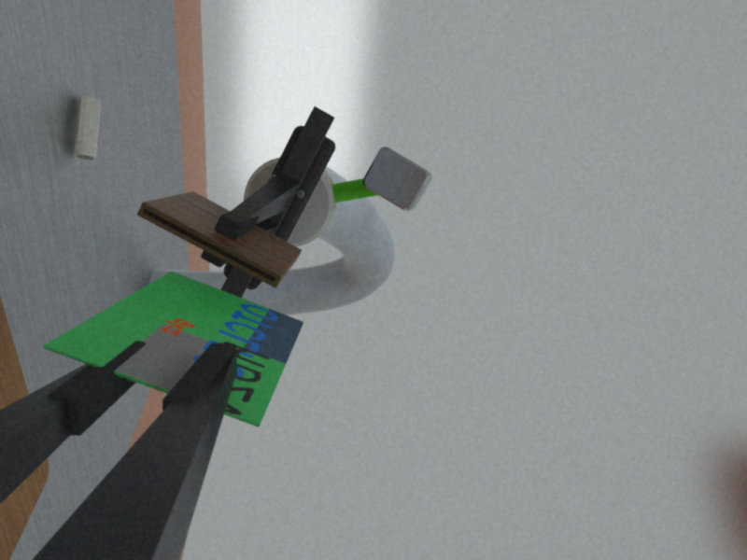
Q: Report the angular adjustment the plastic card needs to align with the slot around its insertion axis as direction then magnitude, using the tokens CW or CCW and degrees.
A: CW 7.0

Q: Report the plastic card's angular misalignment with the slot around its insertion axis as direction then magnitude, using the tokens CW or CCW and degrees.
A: CCW 7.0

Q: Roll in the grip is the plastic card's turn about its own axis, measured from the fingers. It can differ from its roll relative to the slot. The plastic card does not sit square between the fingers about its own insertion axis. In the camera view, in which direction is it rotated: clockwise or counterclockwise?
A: Clockwise

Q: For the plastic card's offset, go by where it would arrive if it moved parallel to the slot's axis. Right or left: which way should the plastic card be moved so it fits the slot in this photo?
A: left

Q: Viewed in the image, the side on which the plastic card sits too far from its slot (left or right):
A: Right

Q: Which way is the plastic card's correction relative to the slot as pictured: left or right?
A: Left

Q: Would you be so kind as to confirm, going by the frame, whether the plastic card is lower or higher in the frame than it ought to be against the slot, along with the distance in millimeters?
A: Lower, 20 mm

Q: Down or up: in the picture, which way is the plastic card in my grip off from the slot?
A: down

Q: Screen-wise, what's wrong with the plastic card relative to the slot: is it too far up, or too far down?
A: It's too far down on the screen.
